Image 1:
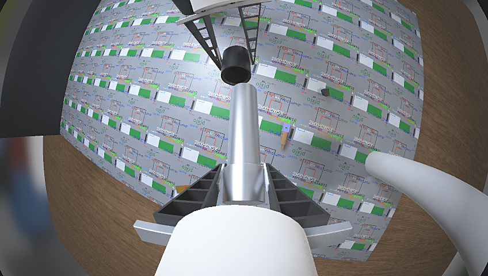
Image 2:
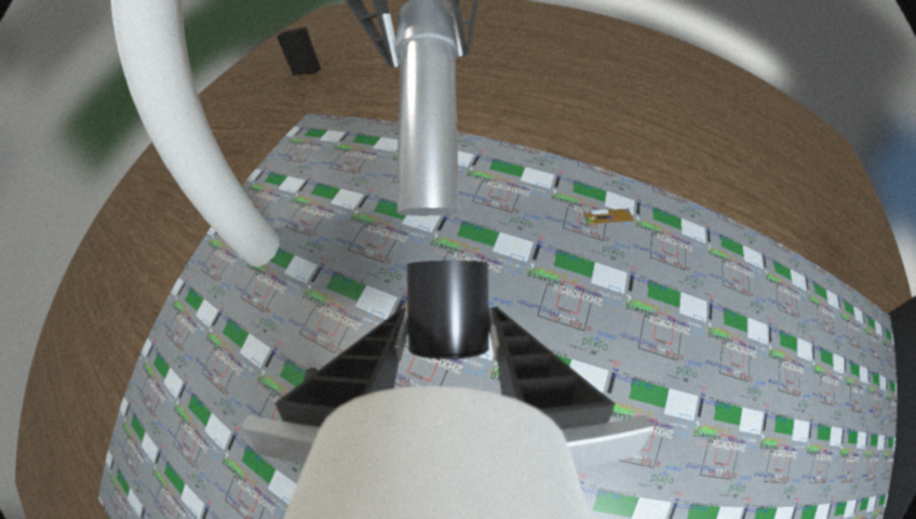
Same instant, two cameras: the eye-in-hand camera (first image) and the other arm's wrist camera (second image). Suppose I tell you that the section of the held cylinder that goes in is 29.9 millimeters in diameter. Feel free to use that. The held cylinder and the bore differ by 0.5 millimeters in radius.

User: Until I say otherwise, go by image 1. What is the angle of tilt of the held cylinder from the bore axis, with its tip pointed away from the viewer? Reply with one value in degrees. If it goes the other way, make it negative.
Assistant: +6
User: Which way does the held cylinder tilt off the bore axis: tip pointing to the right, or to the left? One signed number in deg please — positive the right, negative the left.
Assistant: +1
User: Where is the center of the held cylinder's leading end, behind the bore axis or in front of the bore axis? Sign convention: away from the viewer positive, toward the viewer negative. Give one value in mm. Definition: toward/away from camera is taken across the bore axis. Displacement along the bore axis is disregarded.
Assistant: 0
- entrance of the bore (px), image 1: (235, 76)
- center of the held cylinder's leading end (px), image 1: (243, 92)
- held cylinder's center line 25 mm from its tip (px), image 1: (243, 108)
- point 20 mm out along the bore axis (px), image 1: (235, 88)
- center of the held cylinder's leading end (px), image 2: (428, 212)
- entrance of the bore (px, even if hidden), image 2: (447, 263)
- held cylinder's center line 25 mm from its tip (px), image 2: (427, 162)
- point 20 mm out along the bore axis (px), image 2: (447, 221)
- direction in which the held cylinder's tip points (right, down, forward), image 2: [0.02, 1.00, 0.03]
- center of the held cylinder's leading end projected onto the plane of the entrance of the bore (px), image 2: (428, 264)
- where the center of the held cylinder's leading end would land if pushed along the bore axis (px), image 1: (243, 76)
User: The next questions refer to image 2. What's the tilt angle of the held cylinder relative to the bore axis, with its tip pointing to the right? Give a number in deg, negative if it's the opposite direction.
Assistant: +1
